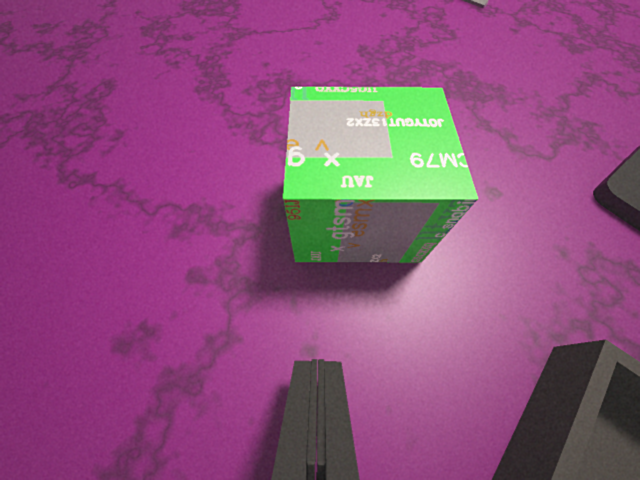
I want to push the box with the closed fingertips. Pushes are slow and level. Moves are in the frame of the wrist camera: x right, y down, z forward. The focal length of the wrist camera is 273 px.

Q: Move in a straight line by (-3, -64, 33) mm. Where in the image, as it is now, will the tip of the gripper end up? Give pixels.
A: (311, 213)

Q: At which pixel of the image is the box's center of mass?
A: (362, 182)

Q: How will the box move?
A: It slides, and turns clockwise by about 25° (seen from above).

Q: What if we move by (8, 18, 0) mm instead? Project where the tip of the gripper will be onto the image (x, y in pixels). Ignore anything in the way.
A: (338, 423)

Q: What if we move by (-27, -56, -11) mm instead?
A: (238, 226)
